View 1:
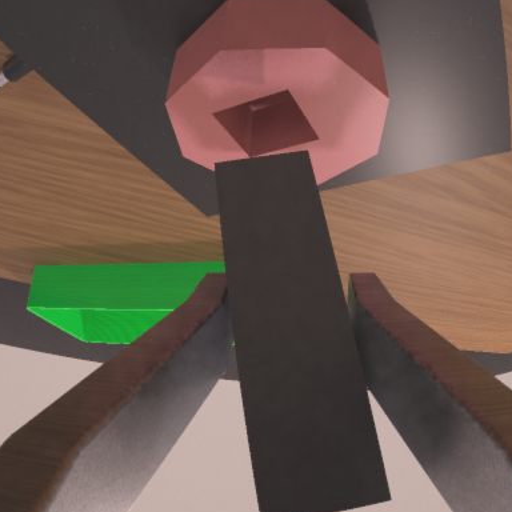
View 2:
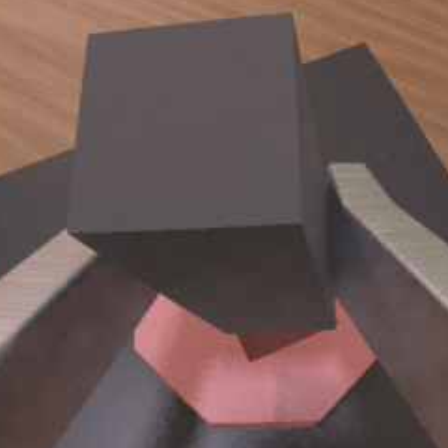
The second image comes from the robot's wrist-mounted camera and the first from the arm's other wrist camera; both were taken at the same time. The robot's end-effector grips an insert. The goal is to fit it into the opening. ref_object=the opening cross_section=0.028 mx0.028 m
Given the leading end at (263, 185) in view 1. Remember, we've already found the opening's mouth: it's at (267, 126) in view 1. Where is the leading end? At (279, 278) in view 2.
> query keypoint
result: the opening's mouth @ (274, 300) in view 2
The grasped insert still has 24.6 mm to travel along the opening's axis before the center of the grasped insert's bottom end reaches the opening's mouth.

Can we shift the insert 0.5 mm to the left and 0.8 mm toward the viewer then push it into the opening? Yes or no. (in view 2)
No. That move goes the wrong way. Tilt the insert's rear end 9° to the right and 7° away from the viewer, pivoting on its leading end. Twist it 24° anticlockwise, as seen from its rear end. Move the insert 0.5 mm to the left and 0.8 mm away from the viewer. Then guide it straight in.
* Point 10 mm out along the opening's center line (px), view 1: (266, 149)
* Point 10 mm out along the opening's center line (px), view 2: (275, 291)
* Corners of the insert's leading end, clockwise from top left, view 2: (226, 229), (331, 223), (336, 329), (226, 334)
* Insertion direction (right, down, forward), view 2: [0.00, 0.52, 0.85]
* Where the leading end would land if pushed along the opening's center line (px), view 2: (275, 303)
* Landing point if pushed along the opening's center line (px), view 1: (266, 124)
